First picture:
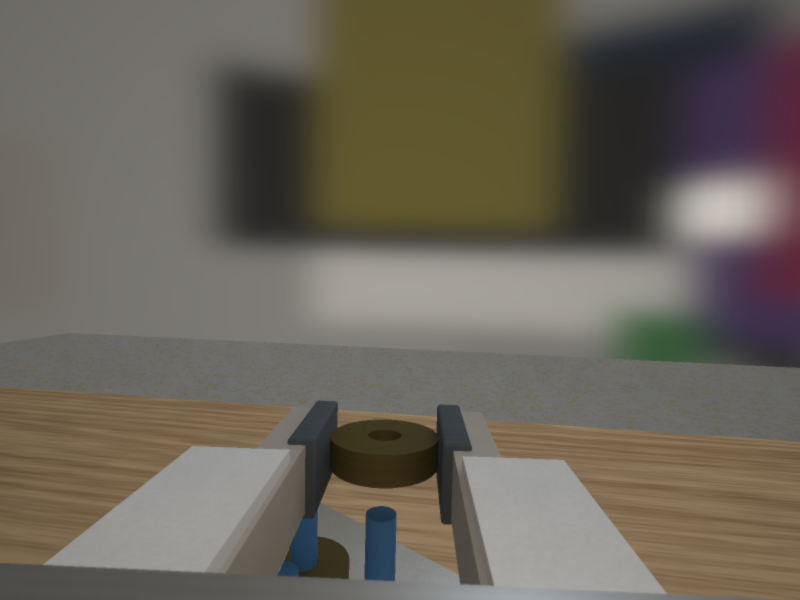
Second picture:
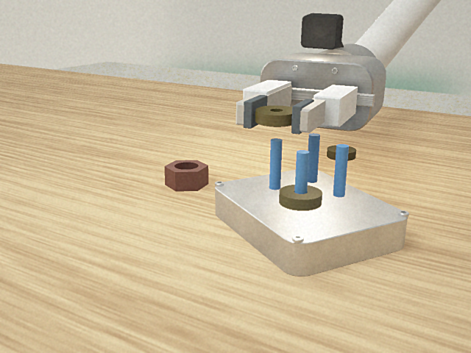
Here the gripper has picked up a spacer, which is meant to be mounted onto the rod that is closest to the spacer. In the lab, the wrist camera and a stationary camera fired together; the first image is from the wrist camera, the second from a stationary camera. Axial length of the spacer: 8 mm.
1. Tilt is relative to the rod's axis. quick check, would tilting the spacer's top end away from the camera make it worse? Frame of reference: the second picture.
no
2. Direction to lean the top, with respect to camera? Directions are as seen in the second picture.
Away from the camera.
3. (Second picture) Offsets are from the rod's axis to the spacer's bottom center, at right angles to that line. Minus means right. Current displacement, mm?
0.6 mm
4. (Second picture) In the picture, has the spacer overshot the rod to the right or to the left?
It has overshot to the left.
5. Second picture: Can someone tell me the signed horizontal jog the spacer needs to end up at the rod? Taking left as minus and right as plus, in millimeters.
+0.6 mm
